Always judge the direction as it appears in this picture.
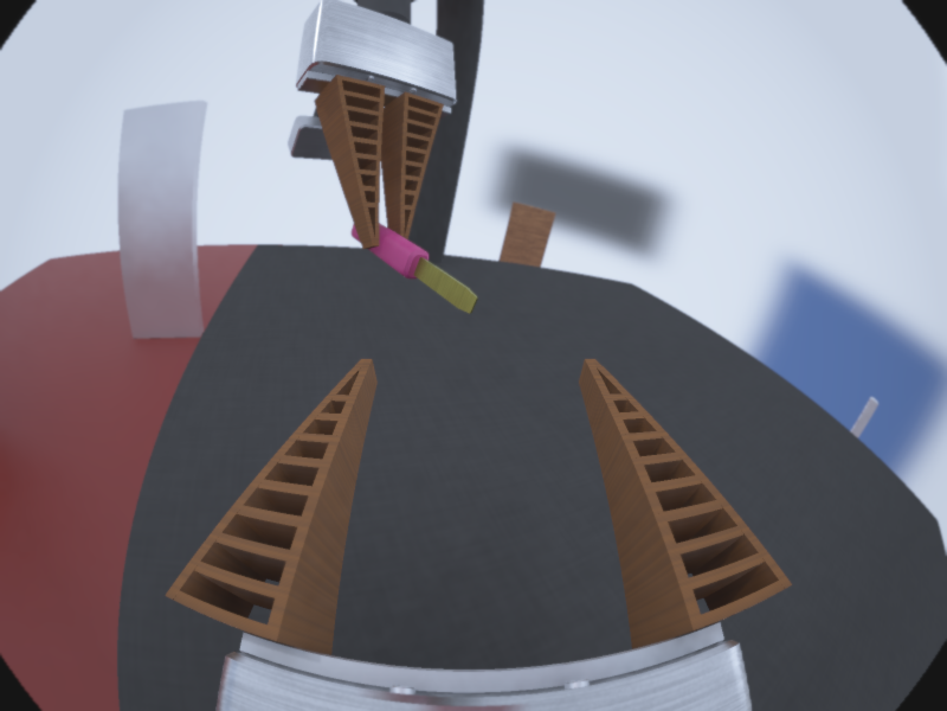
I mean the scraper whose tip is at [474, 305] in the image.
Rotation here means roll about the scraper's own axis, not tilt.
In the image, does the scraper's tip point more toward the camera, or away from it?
Toward
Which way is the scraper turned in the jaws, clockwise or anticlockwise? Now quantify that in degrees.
8° clockwise
